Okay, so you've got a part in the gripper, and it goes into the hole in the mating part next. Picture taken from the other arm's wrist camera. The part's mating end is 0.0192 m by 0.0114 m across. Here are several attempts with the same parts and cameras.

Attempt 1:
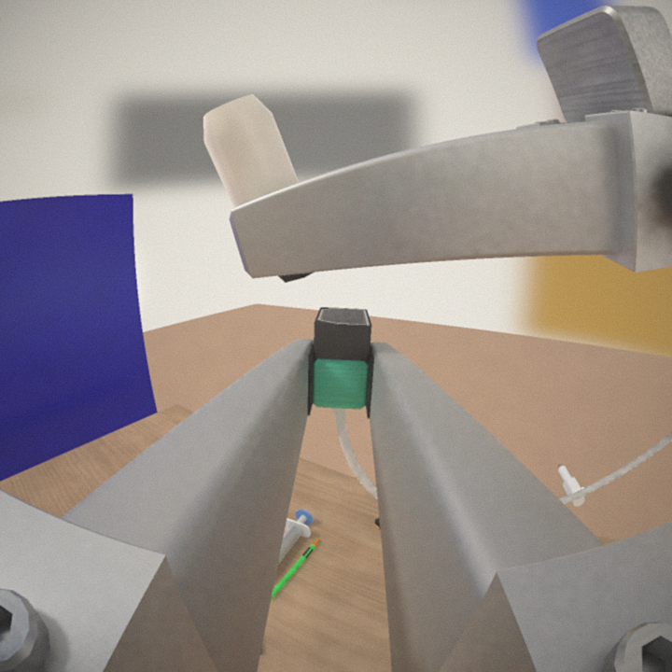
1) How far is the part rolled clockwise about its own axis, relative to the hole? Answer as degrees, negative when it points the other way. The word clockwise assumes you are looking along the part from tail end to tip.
-26
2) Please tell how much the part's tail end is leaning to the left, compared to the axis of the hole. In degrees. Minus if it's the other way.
21
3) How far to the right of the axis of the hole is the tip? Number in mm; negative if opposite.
-14
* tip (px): (295,265)

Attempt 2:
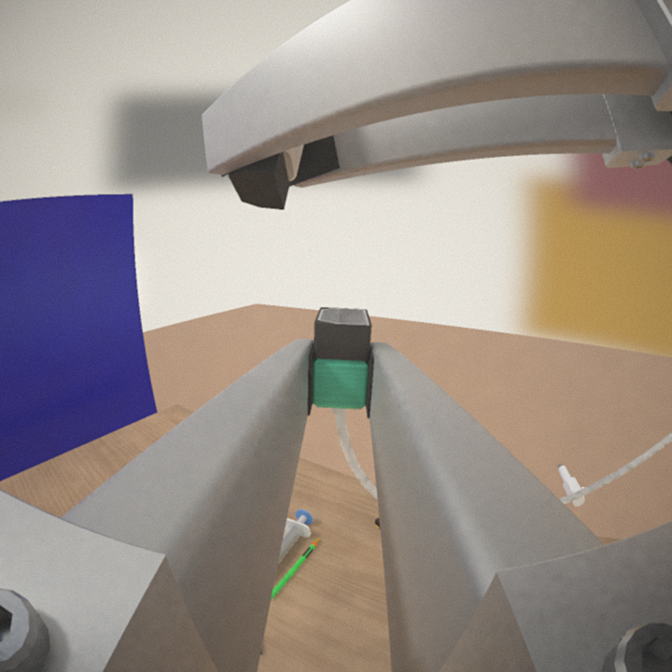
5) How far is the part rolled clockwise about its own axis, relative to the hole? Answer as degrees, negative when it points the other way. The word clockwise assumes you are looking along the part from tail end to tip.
-1
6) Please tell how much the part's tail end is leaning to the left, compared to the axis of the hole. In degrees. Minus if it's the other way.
-8
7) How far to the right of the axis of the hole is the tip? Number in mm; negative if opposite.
-23
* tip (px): (256,192)

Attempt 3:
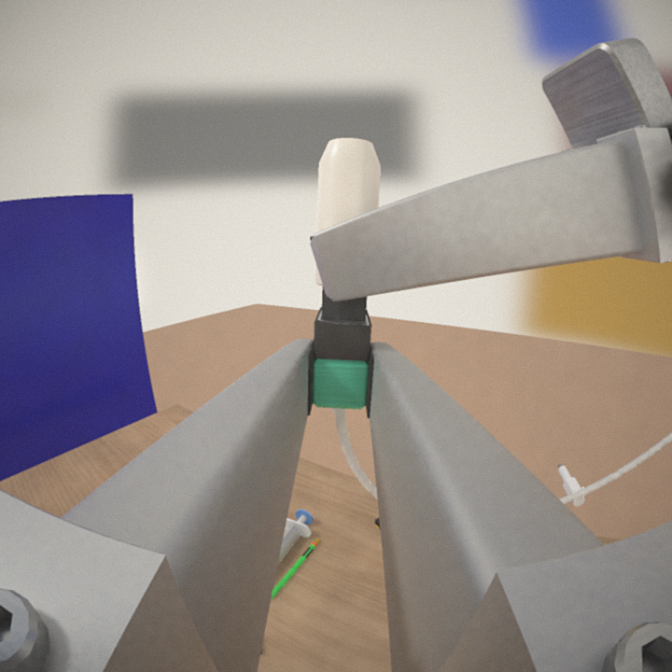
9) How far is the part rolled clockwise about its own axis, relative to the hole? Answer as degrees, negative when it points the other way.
0
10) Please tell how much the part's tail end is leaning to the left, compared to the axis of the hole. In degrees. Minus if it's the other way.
0
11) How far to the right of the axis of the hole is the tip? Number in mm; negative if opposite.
0
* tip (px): (343,312)

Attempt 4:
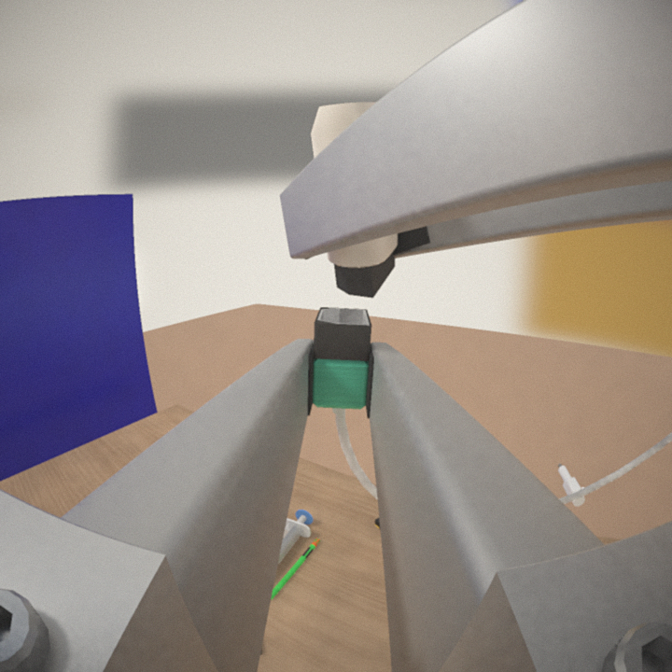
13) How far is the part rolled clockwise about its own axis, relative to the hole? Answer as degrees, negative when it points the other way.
24
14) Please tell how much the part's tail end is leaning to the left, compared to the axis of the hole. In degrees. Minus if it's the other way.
7
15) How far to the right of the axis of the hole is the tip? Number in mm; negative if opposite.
6
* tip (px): (365,279)

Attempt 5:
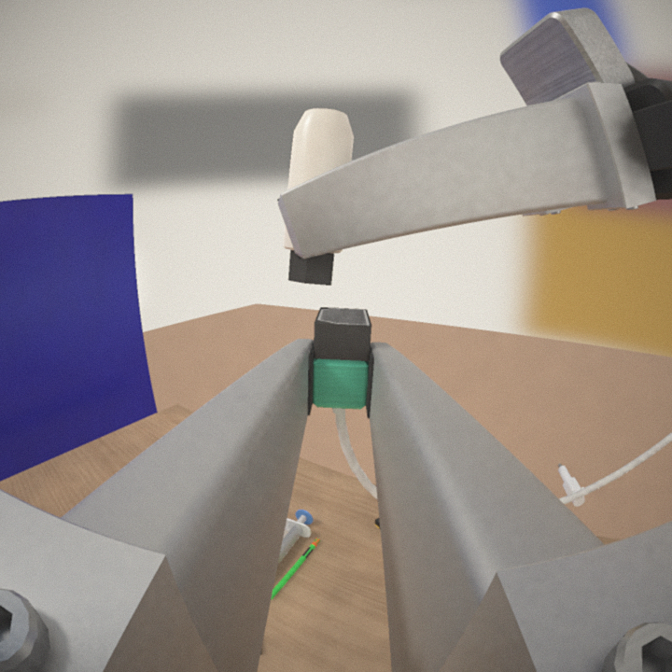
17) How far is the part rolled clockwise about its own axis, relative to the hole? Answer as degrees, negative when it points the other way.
-4
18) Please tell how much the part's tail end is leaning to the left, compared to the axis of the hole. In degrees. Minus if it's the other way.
-3
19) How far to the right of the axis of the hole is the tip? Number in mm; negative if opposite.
-10
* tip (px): (310,279)

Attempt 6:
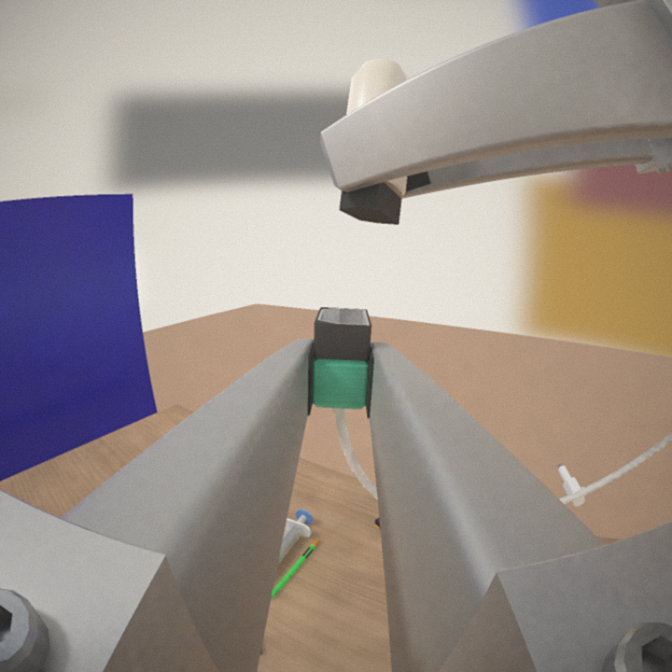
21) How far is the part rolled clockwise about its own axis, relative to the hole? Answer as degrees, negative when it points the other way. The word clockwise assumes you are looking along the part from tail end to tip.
26
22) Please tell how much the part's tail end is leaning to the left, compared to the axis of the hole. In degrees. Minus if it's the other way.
-5
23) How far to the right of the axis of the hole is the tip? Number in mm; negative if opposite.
6
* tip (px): (368,216)

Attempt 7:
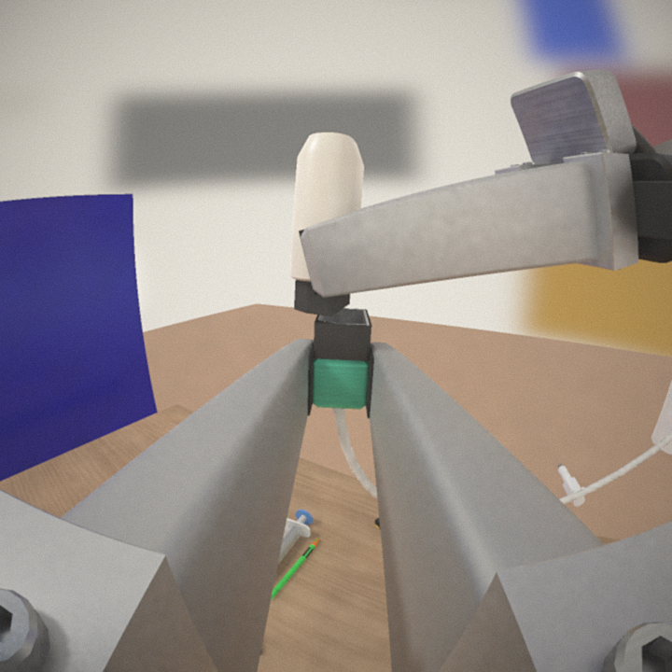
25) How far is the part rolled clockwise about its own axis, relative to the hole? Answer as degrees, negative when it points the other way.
14
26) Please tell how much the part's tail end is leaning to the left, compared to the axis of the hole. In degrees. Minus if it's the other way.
-2
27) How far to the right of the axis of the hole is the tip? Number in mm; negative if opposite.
-6
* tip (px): (321,307)

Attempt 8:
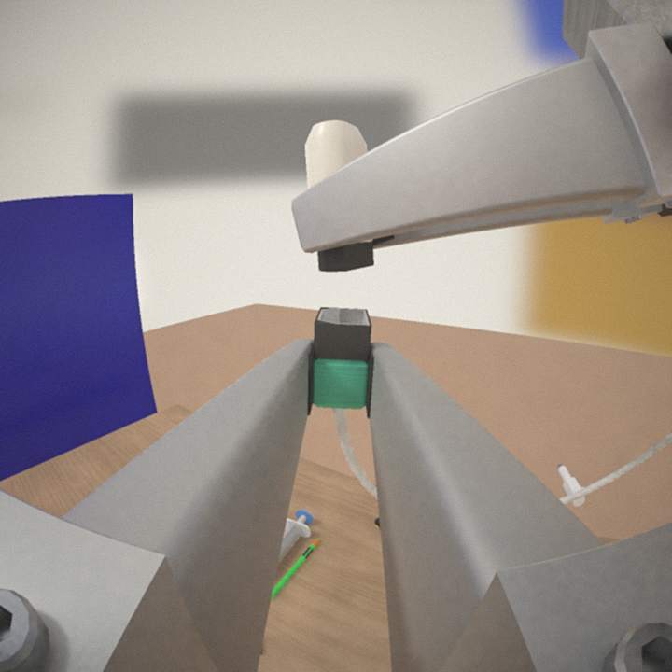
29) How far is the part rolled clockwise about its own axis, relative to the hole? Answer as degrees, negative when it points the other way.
30
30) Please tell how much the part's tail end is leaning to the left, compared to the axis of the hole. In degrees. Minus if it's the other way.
6
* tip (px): (345,268)
